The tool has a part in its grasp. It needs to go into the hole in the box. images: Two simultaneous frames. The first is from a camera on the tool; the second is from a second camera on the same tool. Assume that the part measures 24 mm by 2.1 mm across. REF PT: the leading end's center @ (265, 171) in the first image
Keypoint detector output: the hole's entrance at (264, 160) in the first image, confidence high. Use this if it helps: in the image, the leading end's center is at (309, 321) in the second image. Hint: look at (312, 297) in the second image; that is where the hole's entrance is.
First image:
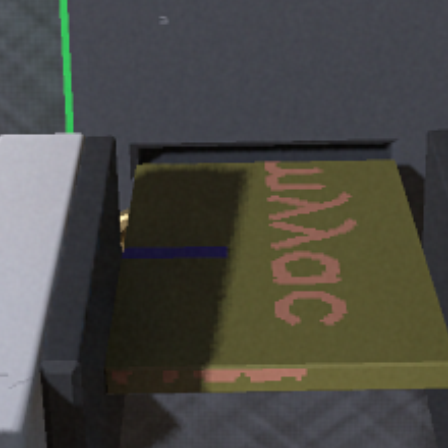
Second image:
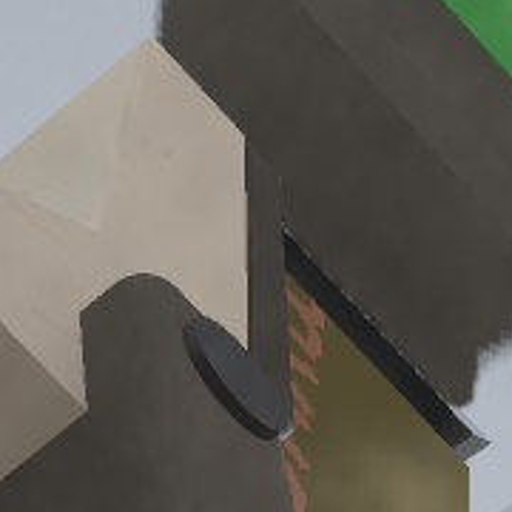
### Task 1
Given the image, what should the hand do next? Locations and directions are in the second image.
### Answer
It's lined up and straight, so slide it straight in.

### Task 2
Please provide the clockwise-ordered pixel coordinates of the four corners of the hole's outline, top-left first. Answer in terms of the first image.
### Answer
(137, 150), (392, 146), (392, 169), (137, 174)

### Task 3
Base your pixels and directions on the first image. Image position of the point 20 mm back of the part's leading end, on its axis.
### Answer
(273, 285)

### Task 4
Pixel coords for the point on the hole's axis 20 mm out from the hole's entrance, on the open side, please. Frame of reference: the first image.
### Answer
(272, 269)

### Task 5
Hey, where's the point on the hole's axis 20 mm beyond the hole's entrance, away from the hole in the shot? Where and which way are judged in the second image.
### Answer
(289, 498)

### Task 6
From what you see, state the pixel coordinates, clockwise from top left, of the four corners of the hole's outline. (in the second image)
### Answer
(146, 151), (180, 125), (473, 440), (439, 464)

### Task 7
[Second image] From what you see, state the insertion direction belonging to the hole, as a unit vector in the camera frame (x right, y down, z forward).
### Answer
[0.12, -0.34, 0.93]

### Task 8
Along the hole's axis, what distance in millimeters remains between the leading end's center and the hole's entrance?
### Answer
2.6 mm

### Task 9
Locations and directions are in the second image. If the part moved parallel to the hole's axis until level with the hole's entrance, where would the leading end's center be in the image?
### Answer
(311, 298)

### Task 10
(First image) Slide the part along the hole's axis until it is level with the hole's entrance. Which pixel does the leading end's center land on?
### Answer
(264, 159)
